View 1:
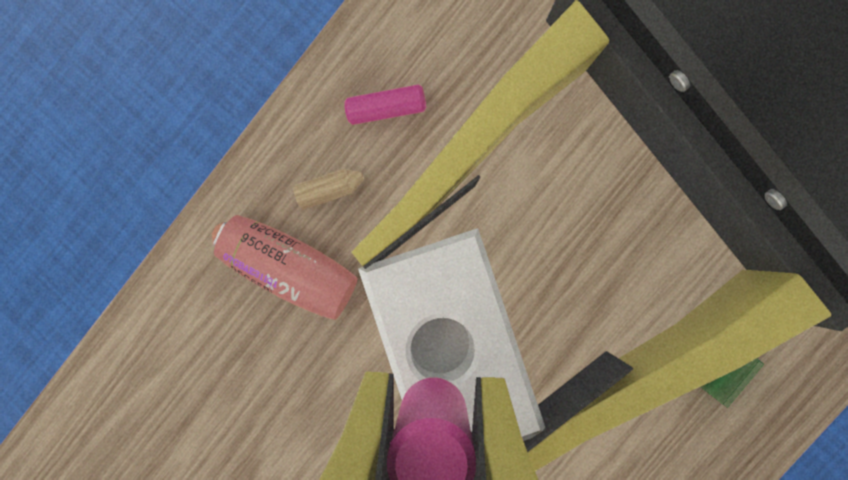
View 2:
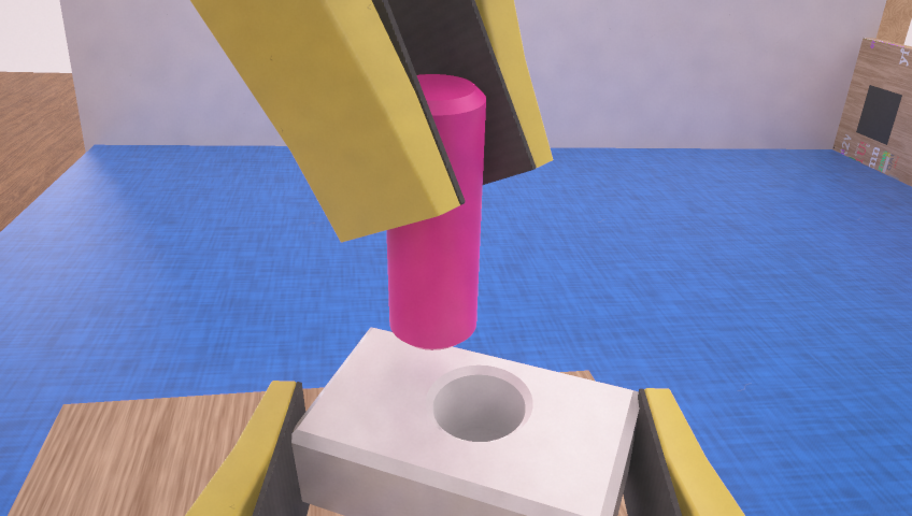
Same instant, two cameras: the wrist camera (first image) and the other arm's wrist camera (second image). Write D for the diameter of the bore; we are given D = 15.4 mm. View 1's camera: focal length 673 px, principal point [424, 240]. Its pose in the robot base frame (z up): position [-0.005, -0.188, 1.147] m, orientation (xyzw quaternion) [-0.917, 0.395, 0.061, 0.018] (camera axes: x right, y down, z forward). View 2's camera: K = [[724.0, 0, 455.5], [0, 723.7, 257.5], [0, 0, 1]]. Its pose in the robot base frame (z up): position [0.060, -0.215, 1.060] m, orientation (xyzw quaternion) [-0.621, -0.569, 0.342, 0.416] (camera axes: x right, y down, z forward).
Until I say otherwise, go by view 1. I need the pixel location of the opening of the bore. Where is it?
[442, 350]
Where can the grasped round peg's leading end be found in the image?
[433, 409]
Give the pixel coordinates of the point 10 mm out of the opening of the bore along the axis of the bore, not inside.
[445, 356]
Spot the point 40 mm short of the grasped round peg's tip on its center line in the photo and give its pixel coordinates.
[431, 461]
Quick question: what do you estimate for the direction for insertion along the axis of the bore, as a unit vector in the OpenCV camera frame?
[-0.03, 0.03, 1.00]
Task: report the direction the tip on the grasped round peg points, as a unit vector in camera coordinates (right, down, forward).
[0.02, 0.03, 1.00]
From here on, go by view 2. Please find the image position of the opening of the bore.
[479, 401]
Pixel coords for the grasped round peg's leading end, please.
[433, 328]
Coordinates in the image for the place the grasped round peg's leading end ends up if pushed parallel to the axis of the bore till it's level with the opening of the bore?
[434, 362]
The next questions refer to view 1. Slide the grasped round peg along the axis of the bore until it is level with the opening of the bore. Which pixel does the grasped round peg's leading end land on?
[432, 402]
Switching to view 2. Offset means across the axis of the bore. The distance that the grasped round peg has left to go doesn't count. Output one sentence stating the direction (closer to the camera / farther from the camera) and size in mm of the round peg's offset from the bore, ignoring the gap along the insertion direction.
The round peg is 9.8 mm farther from the camera.
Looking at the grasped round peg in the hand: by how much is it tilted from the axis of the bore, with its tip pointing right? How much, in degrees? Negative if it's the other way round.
-2
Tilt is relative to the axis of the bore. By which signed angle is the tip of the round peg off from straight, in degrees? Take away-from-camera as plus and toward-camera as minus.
-2°
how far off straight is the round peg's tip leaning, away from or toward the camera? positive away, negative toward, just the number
-2°
